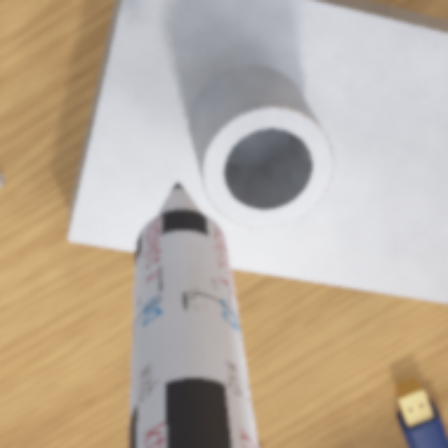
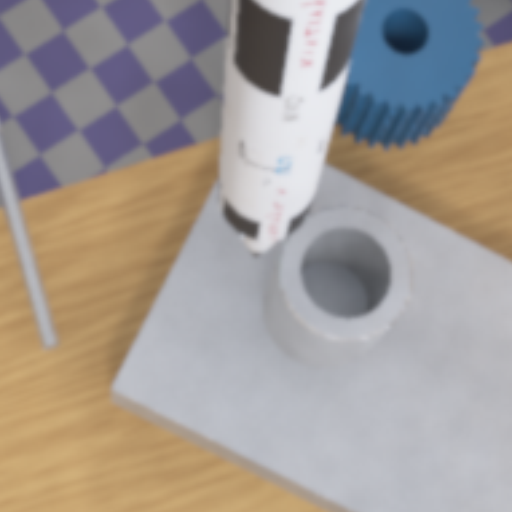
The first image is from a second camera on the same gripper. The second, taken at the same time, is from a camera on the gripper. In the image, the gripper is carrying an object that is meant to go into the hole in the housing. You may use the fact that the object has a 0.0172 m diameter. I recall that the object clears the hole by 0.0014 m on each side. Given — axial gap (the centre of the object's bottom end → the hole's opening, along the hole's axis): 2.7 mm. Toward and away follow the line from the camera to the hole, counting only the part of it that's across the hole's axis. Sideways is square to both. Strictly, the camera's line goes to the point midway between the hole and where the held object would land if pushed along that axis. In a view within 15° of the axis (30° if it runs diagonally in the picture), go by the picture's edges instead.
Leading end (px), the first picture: [177, 185]
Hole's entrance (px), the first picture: [268, 170]
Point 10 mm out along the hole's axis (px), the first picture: [277, 190]
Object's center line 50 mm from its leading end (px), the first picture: [185, 313]
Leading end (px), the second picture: [255, 253]
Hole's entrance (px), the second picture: [346, 272]
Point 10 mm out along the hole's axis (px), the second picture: [356, 257]
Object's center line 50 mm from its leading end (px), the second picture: [274, 139]
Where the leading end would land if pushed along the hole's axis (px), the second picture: [254, 257]
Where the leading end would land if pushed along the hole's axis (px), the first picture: [176, 180]

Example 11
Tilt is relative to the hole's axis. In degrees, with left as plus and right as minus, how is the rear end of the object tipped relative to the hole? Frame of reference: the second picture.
+4.2°

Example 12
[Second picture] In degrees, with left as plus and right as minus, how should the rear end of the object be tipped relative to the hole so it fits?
-4.2°
